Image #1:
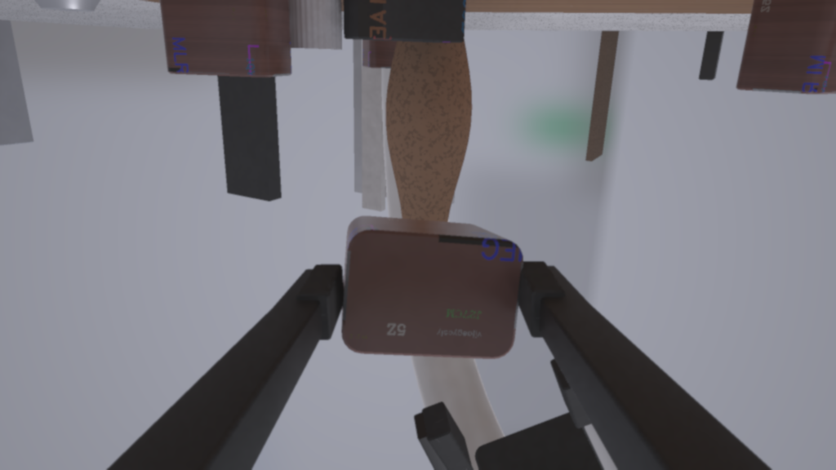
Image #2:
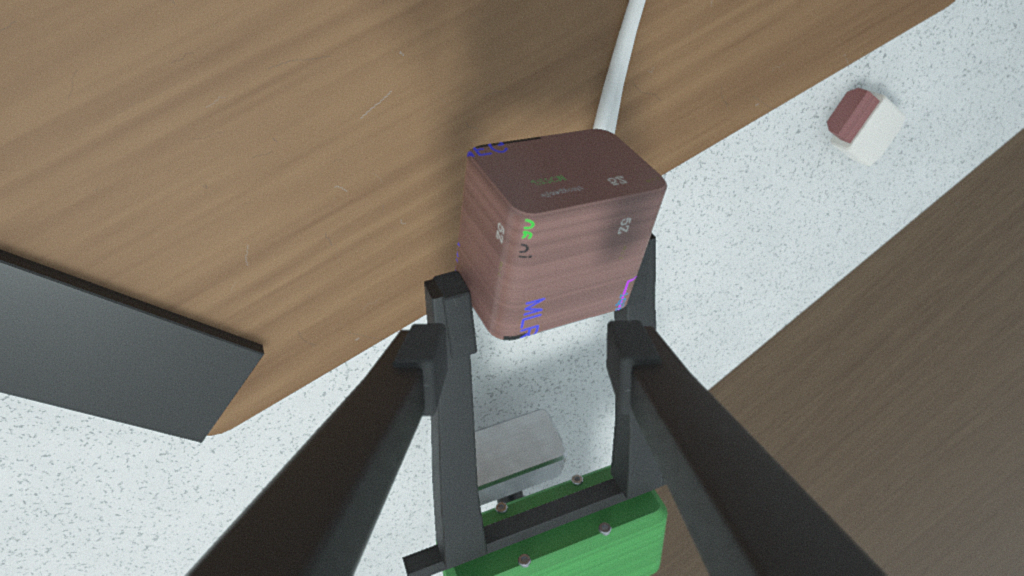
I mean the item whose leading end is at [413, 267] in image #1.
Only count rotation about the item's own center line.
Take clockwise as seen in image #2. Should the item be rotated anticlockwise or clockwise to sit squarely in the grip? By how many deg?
Clockwise, 6 degrees

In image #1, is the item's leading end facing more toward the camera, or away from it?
Away

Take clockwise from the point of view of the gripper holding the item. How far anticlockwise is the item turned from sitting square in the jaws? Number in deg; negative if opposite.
-6
